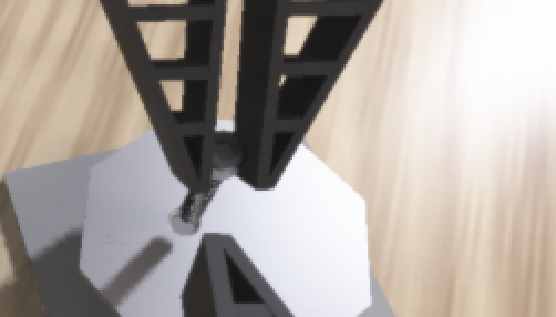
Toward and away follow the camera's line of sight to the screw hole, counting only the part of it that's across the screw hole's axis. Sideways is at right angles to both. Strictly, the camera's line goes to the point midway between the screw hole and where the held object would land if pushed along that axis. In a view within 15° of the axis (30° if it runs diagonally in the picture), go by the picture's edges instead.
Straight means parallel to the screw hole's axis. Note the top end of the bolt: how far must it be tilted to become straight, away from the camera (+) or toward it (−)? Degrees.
10.5°

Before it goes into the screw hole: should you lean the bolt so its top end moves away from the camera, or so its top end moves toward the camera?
away

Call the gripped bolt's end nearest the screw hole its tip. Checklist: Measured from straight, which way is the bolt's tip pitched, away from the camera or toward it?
The tip is pitched 10.5° away from the camera.
